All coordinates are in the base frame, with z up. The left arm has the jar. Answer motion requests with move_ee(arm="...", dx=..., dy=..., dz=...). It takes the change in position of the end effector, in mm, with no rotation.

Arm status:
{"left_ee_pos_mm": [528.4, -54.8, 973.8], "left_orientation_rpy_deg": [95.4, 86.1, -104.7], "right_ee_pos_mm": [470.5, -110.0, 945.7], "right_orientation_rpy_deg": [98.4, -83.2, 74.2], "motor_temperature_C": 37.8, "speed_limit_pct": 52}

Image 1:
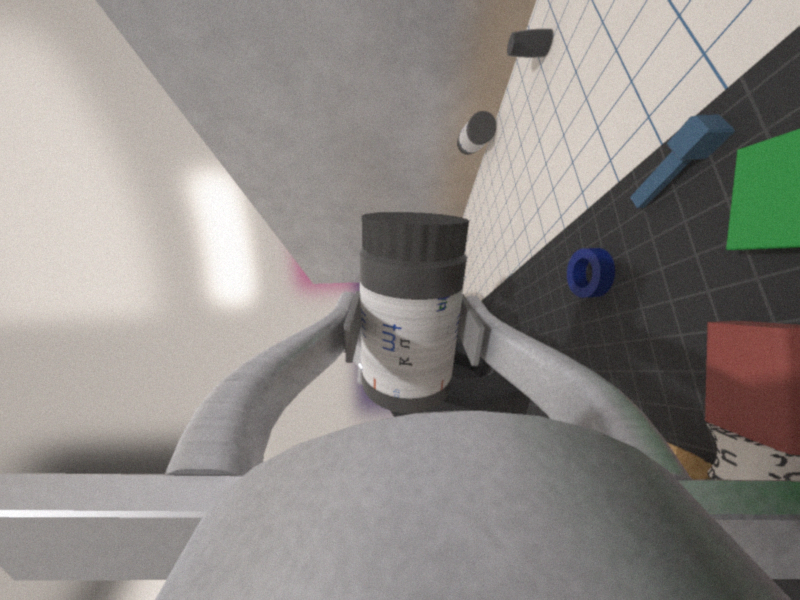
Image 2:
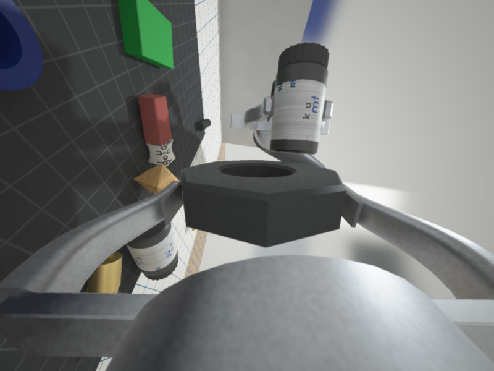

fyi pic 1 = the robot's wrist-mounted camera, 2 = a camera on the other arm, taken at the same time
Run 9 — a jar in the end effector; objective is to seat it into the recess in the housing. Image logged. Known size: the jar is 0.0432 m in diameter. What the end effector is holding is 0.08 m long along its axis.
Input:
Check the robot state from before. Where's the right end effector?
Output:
[470.5, -110.0, 945.7]
